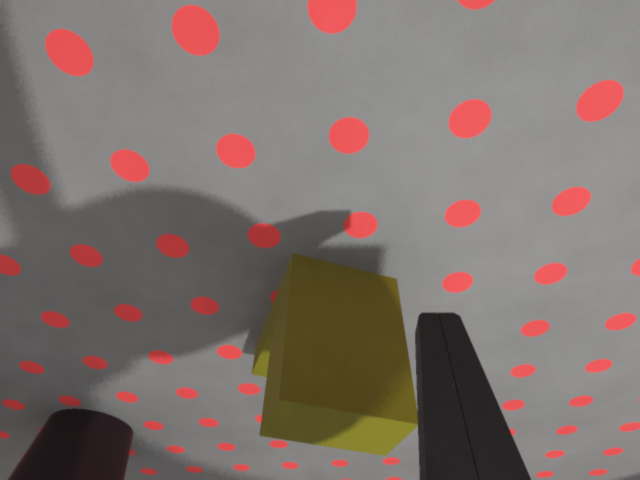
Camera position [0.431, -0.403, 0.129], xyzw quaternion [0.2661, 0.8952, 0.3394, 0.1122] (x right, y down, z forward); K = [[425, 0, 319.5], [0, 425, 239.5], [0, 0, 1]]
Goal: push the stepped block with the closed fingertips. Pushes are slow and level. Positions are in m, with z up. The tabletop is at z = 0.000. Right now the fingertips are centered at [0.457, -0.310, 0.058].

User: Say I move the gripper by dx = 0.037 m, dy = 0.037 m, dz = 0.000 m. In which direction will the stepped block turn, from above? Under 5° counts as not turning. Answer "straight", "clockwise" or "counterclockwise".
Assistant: clockwise

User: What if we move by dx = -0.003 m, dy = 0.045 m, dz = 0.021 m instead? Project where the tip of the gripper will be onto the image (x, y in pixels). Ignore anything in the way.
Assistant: [521, 459]

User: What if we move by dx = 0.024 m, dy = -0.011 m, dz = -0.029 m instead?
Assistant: [335, 255]
